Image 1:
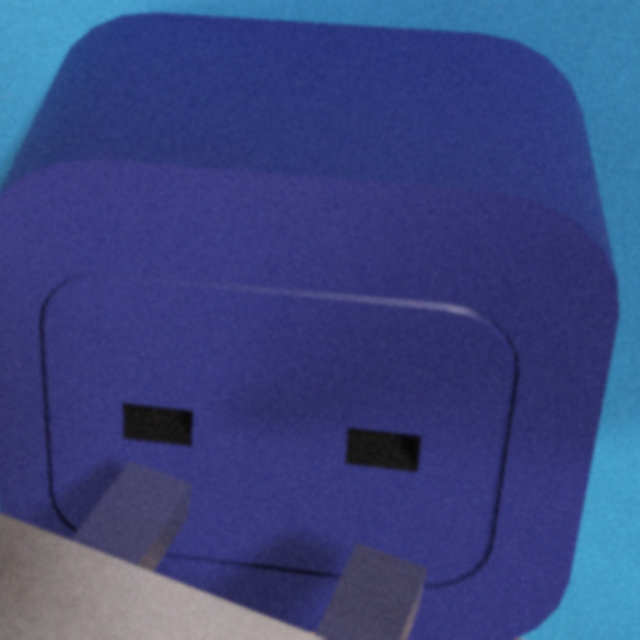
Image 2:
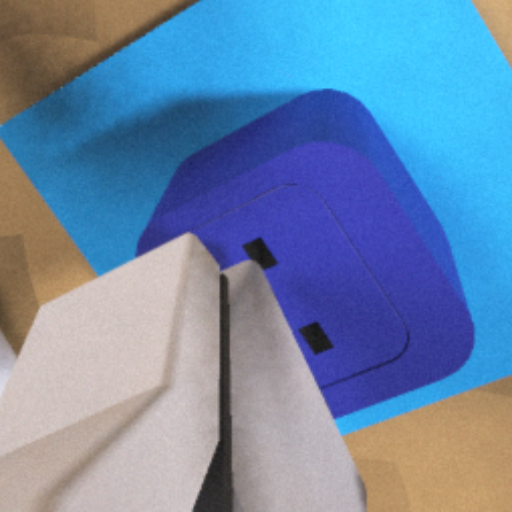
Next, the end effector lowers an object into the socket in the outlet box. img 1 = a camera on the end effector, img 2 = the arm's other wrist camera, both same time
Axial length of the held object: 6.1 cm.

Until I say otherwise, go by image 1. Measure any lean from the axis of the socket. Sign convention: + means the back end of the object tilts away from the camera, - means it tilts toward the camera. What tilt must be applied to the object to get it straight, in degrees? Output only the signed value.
+6
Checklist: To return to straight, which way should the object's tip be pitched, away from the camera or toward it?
The tip should be pitched 6° toward the camera.
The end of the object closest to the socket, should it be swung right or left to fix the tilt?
It should be swung left.
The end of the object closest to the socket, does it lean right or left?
It leans right.
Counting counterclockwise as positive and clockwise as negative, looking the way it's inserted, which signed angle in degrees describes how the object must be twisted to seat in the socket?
4°
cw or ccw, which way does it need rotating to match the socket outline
ccw
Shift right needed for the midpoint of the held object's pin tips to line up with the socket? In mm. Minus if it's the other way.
-1.3
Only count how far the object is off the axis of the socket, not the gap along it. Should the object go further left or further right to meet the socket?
left
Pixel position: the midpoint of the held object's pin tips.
[271, 526]
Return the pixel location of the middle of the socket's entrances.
[268, 437]
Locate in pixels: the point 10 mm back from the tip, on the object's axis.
[232, 597]
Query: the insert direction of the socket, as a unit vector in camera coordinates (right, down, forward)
[0.17, -0.47, 0.87]
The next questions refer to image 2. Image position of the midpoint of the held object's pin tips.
[286, 340]
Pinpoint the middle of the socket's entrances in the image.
[288, 296]
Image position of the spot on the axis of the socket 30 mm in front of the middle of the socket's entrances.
[274, 417]
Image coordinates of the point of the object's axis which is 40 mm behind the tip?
[255, 482]
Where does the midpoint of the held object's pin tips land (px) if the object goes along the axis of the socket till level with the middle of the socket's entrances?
[290, 302]
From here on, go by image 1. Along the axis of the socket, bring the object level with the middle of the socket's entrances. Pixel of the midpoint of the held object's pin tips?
[282, 440]
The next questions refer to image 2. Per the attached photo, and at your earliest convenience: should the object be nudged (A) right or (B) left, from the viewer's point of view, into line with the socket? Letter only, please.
B
